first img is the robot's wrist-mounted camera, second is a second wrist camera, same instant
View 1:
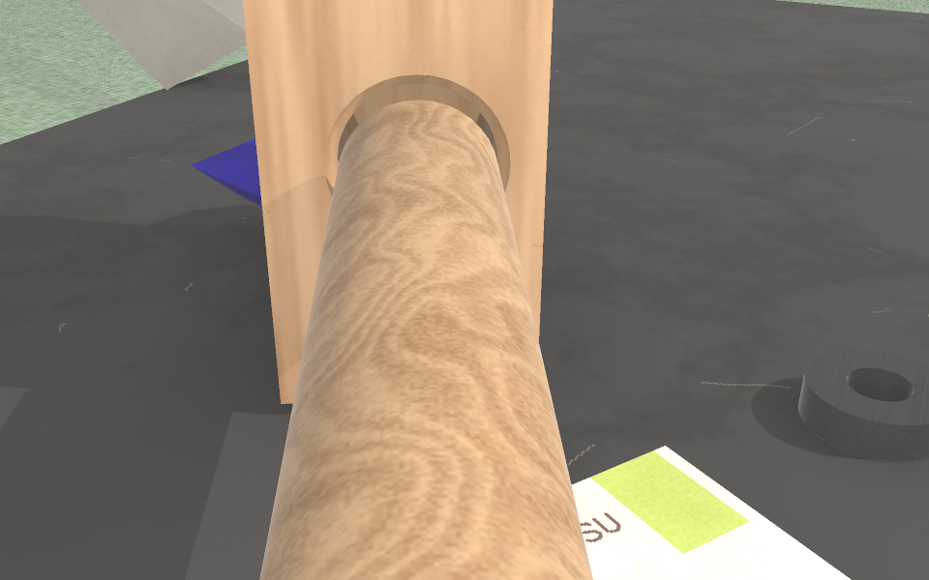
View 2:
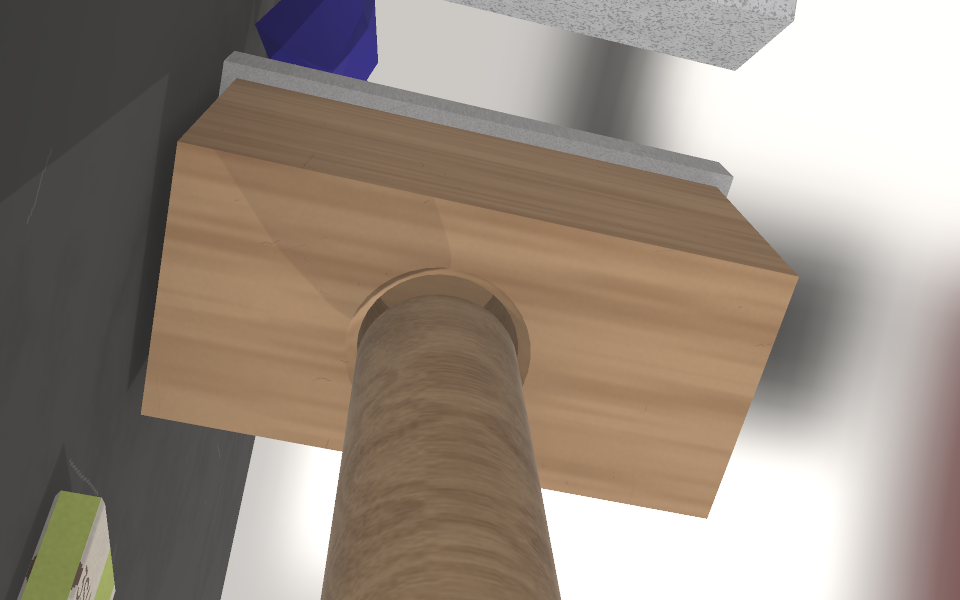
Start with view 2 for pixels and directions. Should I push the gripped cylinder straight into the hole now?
Yes. It's lined up and straight, so guide it straight in.
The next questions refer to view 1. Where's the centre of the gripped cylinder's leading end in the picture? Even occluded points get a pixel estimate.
(418, 174)
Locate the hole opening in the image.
(417, 166)
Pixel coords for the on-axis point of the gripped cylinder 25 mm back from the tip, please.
(419, 233)
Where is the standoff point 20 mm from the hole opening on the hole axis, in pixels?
(418, 210)
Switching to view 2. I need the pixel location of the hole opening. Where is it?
(437, 354)
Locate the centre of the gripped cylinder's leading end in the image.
(436, 363)
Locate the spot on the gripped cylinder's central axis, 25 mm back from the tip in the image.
(438, 438)
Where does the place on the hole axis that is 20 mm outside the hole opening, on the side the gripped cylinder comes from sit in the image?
(438, 410)
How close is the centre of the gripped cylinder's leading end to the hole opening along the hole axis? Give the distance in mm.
3.5 mm
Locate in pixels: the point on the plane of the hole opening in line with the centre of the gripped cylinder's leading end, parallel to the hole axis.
(436, 355)
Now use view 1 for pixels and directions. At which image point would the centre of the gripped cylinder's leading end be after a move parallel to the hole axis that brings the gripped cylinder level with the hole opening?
(418, 167)
